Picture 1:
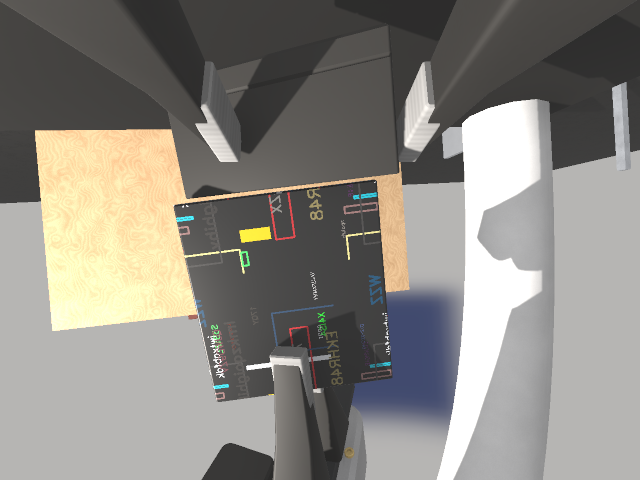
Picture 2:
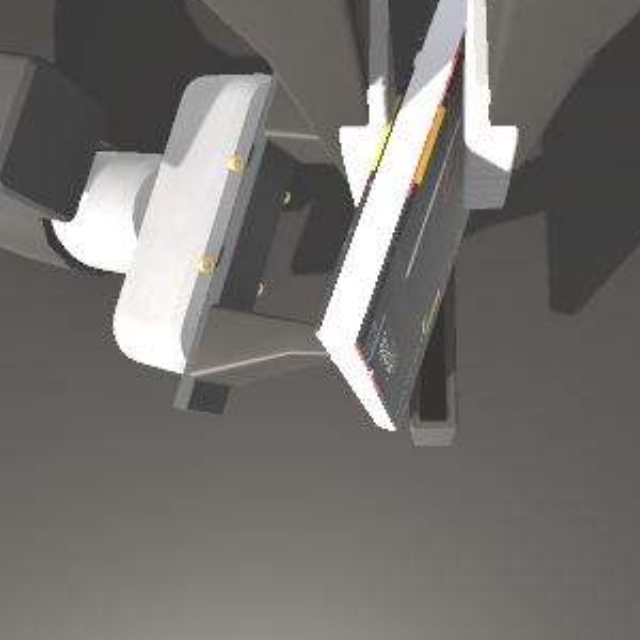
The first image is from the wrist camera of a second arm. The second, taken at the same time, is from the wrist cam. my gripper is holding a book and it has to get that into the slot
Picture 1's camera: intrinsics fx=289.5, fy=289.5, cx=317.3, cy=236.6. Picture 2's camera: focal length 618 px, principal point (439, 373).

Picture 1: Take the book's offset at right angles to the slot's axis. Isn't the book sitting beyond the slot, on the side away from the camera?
Yes
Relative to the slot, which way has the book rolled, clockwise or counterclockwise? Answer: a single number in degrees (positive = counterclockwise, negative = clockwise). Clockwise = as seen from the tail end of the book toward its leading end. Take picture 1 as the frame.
-18
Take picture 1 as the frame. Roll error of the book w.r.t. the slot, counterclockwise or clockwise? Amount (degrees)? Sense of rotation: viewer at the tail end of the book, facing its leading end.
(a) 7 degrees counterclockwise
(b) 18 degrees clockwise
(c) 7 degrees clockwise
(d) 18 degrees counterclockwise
b
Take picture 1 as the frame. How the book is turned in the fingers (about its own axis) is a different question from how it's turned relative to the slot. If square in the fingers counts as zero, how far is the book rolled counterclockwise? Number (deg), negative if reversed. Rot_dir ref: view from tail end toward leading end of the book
-18
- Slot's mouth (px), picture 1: (286, 186)
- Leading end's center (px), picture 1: (276, 191)
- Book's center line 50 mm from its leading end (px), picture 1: (295, 318)
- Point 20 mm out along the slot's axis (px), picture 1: (294, 240)
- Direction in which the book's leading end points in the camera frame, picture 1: [-0.12, -0.97, -0.20]
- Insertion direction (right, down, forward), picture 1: [-0.12, -0.97, -0.20]
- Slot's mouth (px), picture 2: (432, 278)
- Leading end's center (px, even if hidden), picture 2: (431, 291)
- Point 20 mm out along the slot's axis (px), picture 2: (432, 246)
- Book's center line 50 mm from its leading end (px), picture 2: (431, 194)
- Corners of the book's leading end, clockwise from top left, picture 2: (462, 165), (481, 171), (397, 430), (377, 424)
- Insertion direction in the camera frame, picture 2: [-0.01, 0.21, 0.98]
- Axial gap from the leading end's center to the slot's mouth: 1 mm
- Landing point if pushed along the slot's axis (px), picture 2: (431, 293)
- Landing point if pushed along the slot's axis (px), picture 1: (275, 188)
